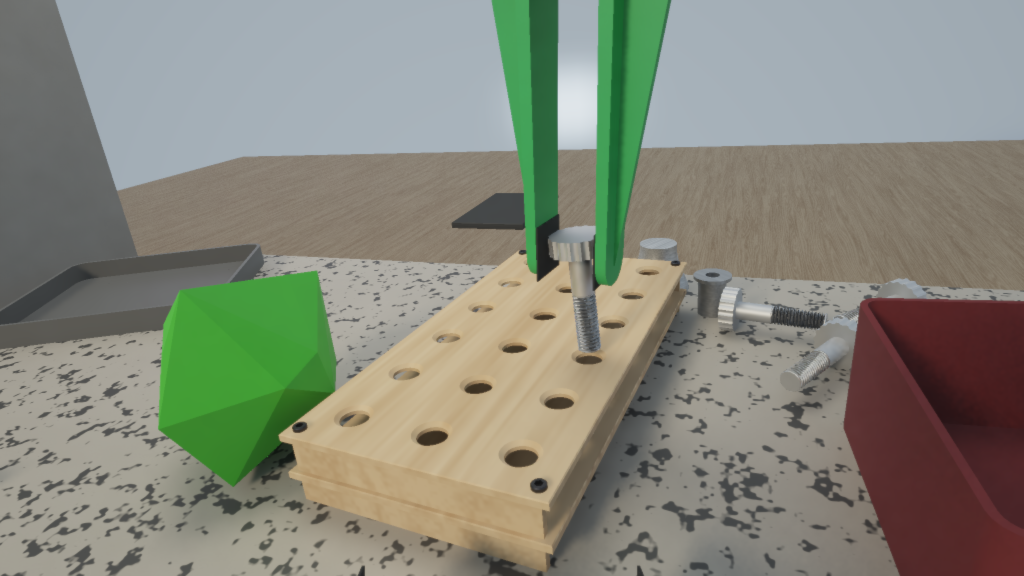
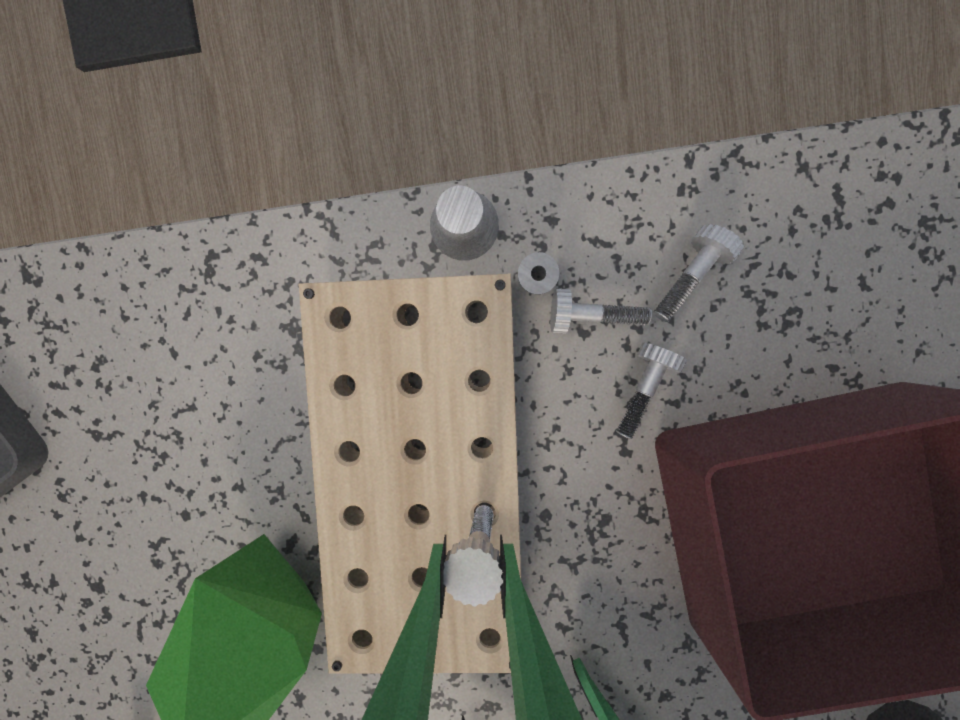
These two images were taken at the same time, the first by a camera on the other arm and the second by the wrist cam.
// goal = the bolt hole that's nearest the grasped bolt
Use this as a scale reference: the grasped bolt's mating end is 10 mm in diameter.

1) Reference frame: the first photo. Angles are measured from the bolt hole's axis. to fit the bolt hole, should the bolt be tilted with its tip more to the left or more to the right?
left
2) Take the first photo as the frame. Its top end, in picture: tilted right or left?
left
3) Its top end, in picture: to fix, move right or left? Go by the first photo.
right
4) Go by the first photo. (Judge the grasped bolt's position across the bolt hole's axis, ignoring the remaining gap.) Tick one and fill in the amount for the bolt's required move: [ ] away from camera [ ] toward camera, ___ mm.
Toward camera, 1.6 mm
